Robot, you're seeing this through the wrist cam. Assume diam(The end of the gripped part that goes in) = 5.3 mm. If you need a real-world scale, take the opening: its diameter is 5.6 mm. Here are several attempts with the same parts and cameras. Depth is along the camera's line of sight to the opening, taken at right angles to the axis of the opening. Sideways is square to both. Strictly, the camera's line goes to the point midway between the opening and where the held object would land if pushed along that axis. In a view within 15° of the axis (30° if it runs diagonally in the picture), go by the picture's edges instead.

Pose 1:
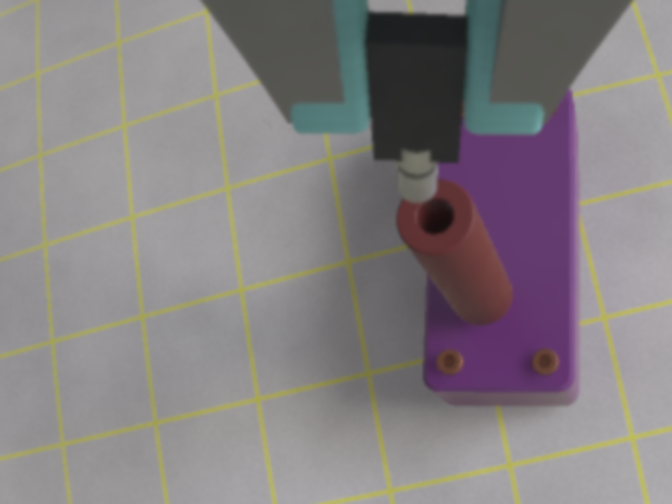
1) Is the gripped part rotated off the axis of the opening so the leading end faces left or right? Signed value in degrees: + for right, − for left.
-14

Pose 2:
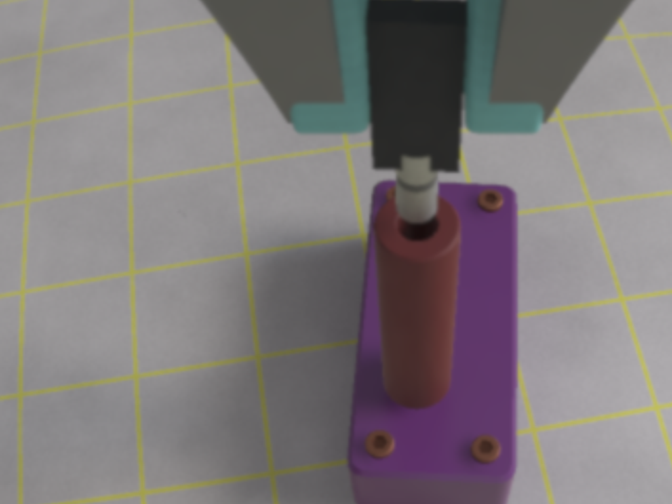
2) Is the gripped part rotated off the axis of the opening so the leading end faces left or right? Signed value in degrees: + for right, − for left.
0
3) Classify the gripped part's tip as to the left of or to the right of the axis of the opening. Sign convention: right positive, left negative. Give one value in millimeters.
0

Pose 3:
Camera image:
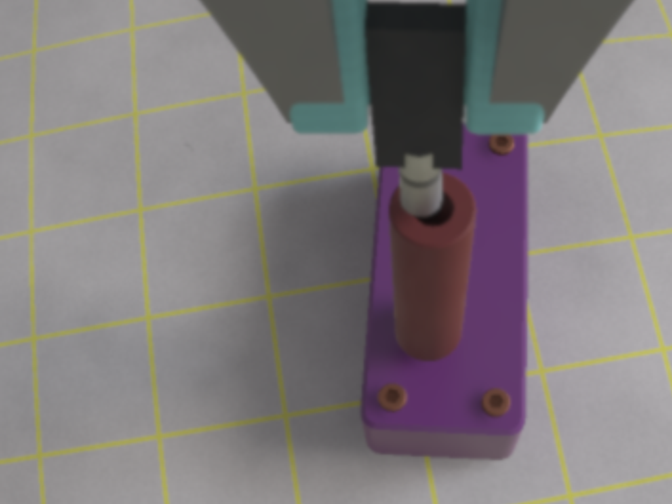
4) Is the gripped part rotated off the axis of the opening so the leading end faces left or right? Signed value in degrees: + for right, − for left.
1
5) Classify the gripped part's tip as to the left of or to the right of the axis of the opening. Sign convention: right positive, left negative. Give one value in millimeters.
-2

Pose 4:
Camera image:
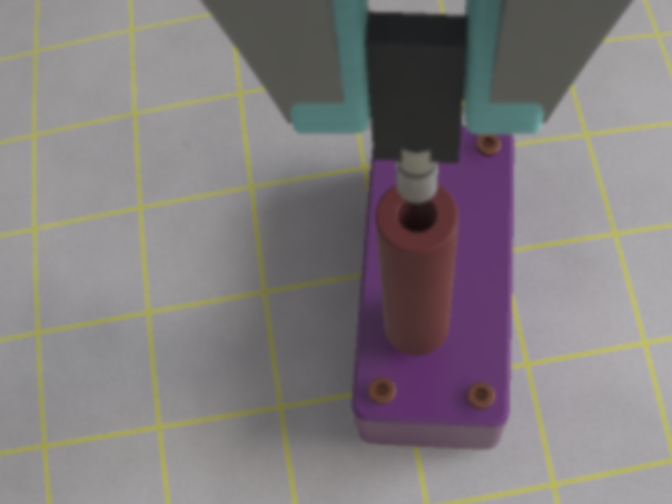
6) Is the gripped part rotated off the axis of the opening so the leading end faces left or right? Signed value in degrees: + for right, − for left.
0
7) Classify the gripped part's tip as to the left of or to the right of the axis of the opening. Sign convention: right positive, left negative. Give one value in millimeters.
0

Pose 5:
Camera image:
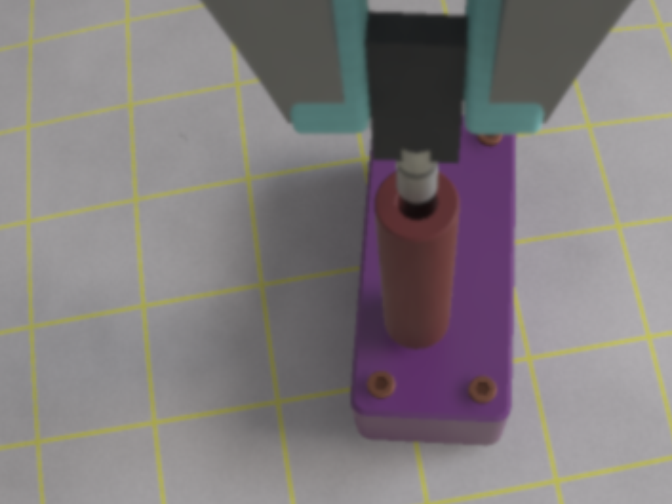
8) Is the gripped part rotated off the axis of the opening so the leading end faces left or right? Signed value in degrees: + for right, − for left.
0
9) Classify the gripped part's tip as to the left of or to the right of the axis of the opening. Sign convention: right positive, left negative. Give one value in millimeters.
0

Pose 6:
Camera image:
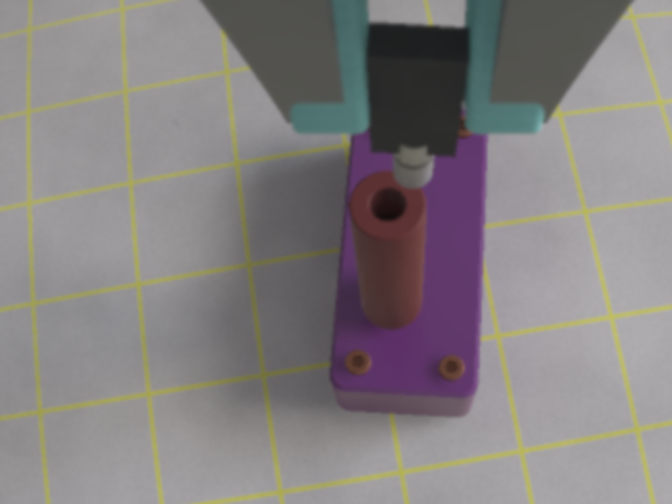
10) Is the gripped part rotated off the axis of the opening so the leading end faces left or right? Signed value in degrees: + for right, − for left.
-1
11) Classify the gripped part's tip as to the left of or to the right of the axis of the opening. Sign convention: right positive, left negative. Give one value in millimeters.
4

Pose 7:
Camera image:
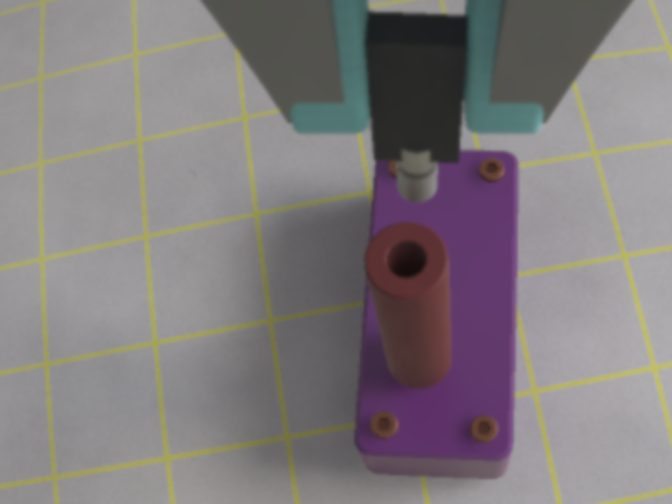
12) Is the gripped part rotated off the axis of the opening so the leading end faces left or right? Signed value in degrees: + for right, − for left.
-2
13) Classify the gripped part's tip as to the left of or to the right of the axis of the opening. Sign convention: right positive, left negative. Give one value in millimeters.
3

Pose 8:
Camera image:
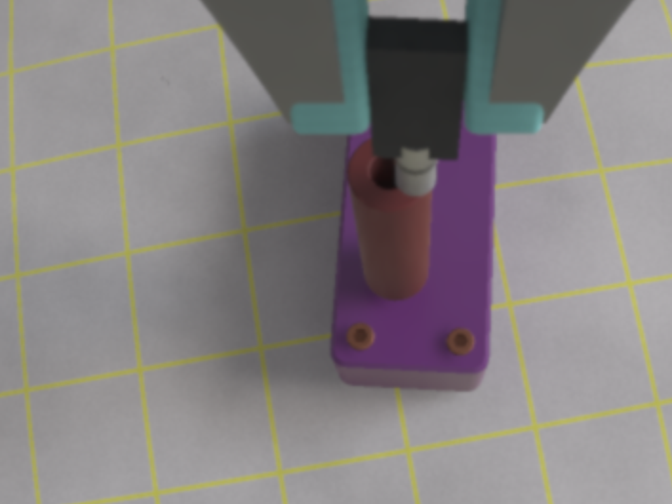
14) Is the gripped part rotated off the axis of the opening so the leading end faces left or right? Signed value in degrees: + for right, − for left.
0
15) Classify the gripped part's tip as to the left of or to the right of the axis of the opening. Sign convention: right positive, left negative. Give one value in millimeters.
3
